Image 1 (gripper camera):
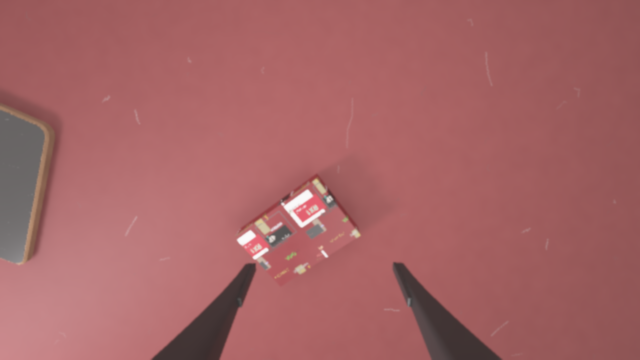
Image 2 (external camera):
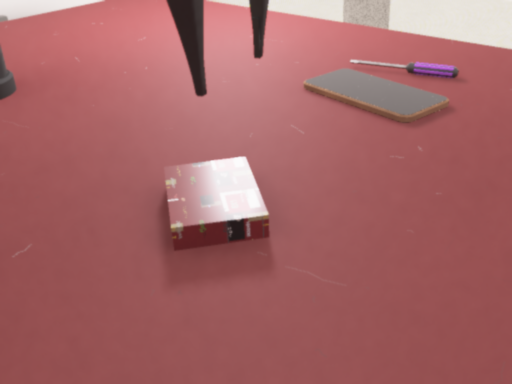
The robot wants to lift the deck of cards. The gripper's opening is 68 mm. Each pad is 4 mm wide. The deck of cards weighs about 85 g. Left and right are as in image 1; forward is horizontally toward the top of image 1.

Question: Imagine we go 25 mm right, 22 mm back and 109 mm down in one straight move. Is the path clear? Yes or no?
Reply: No
